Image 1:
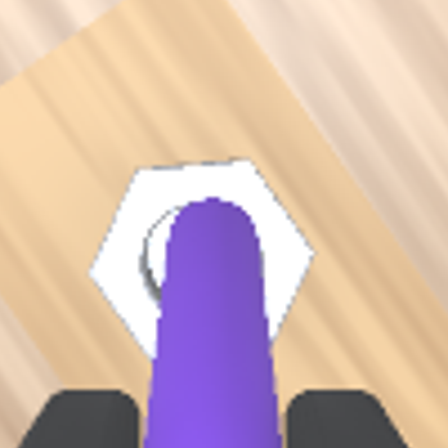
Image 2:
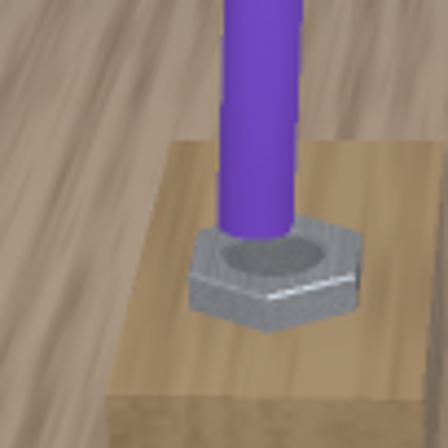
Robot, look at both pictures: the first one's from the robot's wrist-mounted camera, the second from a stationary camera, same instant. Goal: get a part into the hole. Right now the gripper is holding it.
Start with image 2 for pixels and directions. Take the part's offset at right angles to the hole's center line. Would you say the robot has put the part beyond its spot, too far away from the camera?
No
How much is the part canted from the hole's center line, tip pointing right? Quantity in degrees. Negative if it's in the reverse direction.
-4.1
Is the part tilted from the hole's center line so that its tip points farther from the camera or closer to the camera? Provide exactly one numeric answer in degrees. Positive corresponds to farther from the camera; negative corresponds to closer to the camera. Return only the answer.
-4.2
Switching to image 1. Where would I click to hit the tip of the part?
(212, 243)
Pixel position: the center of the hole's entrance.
(201, 263)
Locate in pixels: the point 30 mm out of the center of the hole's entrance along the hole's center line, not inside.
(202, 279)
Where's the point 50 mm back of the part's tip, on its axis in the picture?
(212, 332)
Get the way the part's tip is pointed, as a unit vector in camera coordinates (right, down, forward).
[0.00, -0.14, 0.99]
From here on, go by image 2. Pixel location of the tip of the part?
(254, 224)
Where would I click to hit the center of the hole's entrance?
(275, 251)
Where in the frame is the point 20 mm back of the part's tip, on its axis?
(261, 64)
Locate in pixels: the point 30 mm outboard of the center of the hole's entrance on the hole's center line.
(266, 17)
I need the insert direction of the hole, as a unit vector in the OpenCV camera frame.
[0.05, 0.87, 0.50]
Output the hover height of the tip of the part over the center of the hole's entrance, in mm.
4.1 mm
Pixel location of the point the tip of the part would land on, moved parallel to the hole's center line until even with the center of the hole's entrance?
(256, 256)
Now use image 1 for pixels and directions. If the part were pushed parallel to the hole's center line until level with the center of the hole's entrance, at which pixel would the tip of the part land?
(212, 241)
